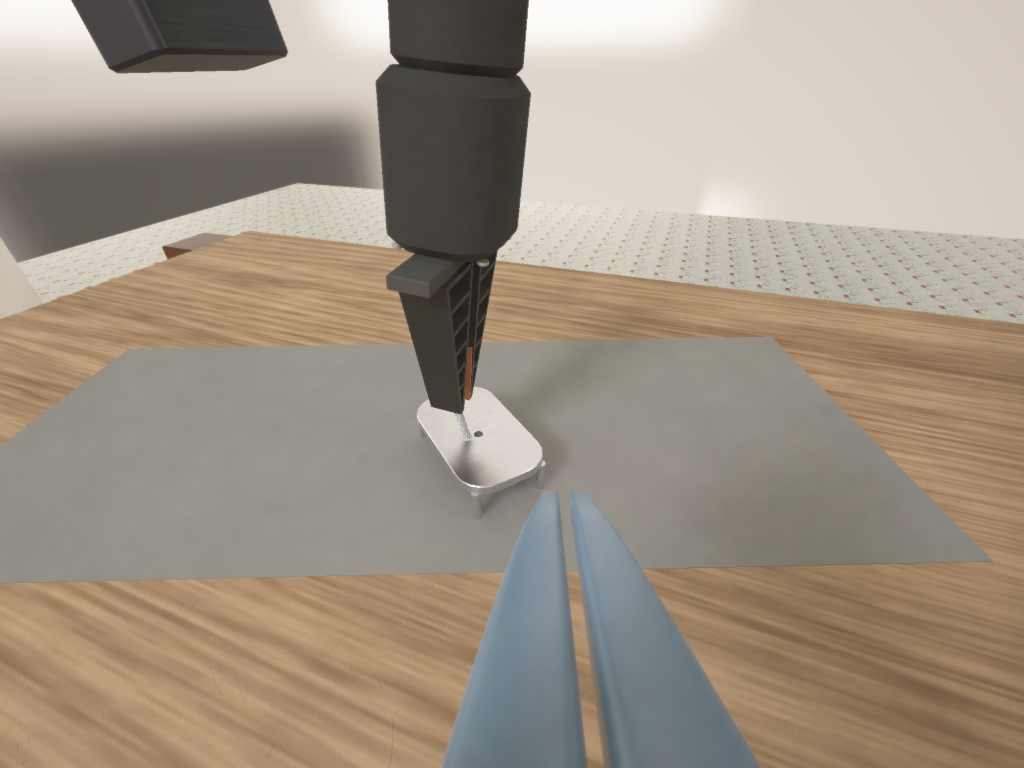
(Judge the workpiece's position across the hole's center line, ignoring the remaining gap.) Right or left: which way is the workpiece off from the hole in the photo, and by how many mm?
Left, 6 mm
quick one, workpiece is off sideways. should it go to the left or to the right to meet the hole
to the right
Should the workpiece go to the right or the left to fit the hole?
It should go to the right.
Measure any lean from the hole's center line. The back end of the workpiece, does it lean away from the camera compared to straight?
Yes
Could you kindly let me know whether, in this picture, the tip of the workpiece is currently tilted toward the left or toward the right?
The tip is tilted toward the right.
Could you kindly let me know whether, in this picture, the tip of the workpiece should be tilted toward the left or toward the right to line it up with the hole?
The tip should be tilted toward the left.
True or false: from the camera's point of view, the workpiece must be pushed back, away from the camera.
True
